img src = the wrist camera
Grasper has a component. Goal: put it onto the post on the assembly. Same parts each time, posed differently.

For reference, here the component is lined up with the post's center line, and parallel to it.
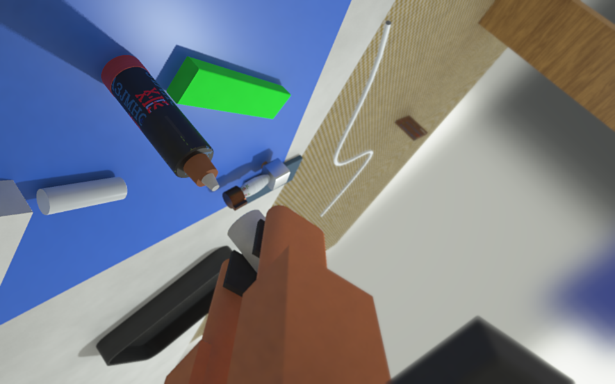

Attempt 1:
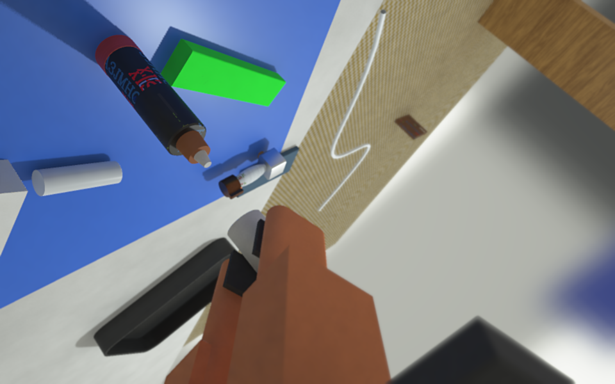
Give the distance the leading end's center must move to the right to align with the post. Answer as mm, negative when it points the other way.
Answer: 3.2
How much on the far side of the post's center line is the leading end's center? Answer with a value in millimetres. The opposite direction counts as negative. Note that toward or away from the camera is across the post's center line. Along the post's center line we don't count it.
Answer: 1.4
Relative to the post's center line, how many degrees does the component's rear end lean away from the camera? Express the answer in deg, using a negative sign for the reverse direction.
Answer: 0
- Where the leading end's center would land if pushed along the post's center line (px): (202, 171)

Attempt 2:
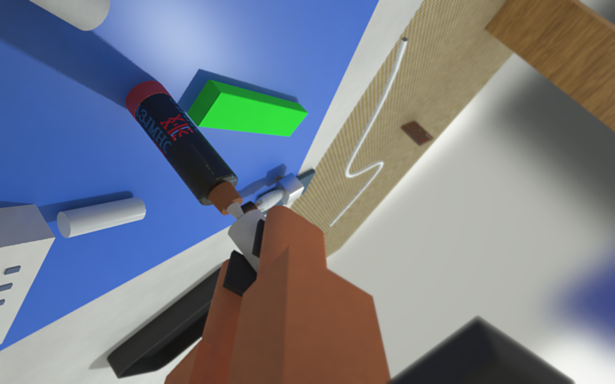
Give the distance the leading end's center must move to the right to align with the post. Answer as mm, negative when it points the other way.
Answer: 0.2
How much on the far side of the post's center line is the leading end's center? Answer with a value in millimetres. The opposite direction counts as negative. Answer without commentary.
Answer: -2.4
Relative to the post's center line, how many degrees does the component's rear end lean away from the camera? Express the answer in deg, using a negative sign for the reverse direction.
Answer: 0
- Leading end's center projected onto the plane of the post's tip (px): (239, 215)

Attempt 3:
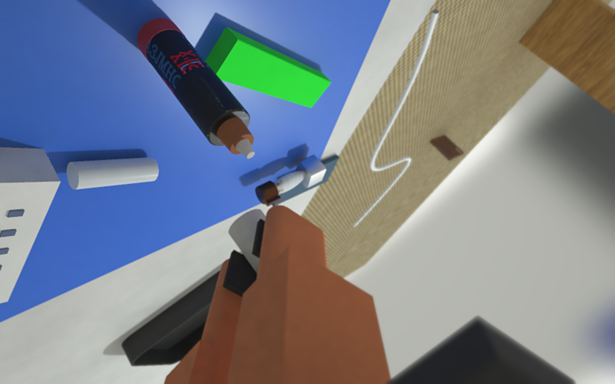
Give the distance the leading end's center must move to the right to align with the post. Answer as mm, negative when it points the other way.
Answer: 15.4
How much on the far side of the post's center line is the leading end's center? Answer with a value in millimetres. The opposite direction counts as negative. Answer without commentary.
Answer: 16.4
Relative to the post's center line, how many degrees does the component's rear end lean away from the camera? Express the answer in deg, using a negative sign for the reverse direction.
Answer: 2
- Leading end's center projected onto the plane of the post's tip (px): (228, 198)

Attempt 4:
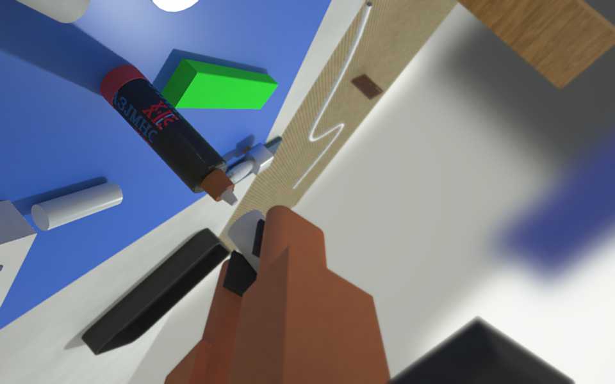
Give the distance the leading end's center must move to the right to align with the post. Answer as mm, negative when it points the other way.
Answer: 2.6
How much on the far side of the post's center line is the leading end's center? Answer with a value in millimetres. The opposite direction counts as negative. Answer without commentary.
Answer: -4.7
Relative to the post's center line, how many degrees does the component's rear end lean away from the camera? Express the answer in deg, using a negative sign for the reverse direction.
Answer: -8
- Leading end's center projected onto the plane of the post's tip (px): (227, 205)
